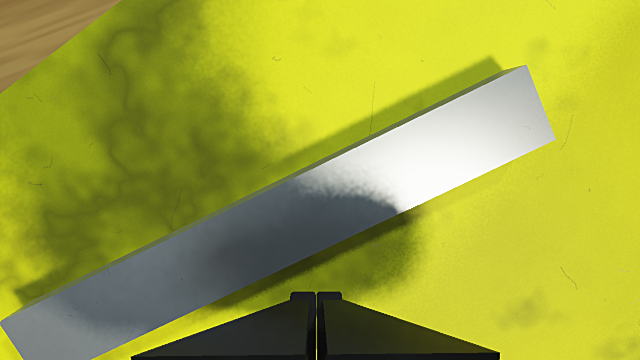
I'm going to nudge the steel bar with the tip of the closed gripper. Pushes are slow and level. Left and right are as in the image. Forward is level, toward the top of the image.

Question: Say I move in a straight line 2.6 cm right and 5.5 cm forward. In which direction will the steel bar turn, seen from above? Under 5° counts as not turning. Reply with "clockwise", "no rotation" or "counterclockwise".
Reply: counterclockwise
